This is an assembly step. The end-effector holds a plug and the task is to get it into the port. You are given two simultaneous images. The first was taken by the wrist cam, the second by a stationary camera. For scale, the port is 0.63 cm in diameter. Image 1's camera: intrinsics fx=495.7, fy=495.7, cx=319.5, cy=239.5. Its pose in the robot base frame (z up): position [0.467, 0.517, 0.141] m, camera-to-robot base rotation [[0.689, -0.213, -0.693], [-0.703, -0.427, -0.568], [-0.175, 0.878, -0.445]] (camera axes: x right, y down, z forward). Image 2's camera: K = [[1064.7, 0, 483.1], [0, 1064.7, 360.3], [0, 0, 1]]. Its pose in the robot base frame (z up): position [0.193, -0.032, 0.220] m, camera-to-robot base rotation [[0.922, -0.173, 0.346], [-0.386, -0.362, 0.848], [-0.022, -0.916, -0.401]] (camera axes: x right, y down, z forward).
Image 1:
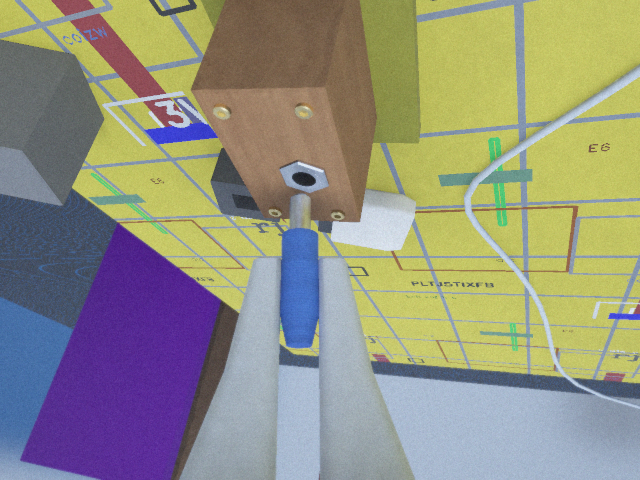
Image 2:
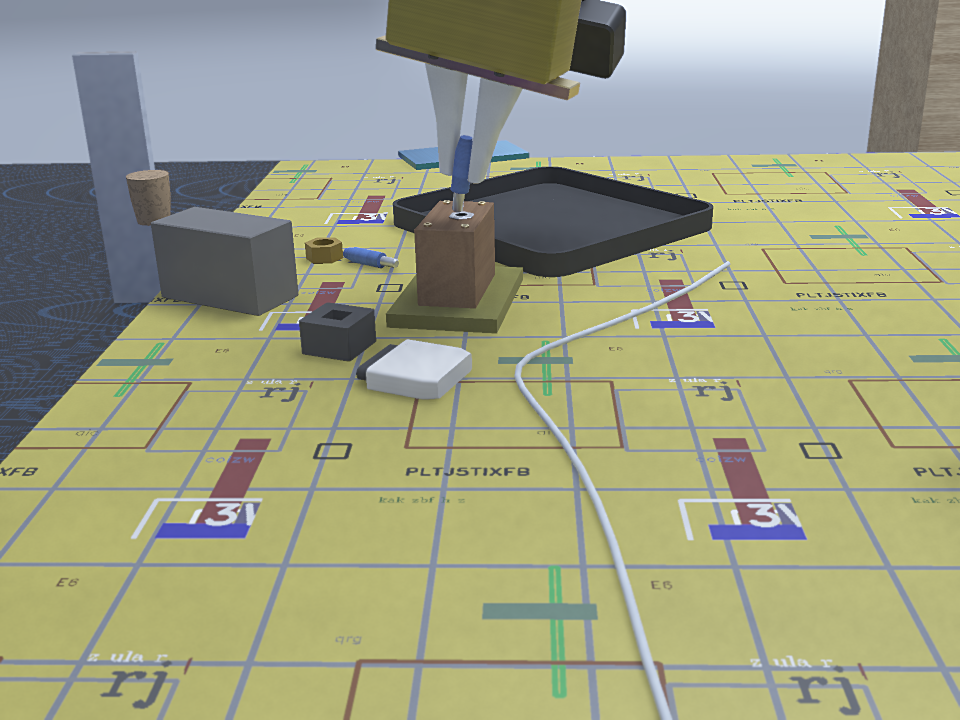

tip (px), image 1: x=300, y=197
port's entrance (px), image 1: x=303, y=179
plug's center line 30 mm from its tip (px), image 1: x=299, y=309
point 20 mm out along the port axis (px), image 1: x=287, y=249
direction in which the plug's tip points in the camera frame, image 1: [-0.01, -0.91, 0.41]
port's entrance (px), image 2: x=461, y=214
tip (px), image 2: x=457, y=211
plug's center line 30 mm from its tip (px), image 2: x=464, y=153
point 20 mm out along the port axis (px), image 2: x=460, y=175
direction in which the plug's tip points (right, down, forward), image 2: [-0.13, 0.86, 0.50]
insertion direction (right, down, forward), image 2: [0.02, 0.92, 0.40]
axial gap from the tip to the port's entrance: 3.0 mm
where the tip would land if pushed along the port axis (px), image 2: x=457, y=216
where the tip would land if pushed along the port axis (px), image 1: x=302, y=187

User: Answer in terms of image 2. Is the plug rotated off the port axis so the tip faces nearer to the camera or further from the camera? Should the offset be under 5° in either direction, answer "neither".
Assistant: further

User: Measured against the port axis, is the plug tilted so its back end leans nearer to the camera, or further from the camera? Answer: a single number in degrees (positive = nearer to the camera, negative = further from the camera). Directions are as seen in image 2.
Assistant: 7.0

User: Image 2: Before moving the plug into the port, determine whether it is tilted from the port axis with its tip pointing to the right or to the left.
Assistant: left

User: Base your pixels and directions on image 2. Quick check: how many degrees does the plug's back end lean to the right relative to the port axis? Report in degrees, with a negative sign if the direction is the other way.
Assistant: 8.4

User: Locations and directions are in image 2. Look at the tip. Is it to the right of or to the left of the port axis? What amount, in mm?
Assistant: left, 2.1 mm

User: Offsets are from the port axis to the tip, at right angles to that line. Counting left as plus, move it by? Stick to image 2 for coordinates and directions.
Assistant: -2.1 mm

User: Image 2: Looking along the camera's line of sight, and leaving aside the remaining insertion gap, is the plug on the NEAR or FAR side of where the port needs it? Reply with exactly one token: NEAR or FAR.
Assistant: NEAR

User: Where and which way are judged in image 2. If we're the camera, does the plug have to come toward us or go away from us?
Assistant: away from us
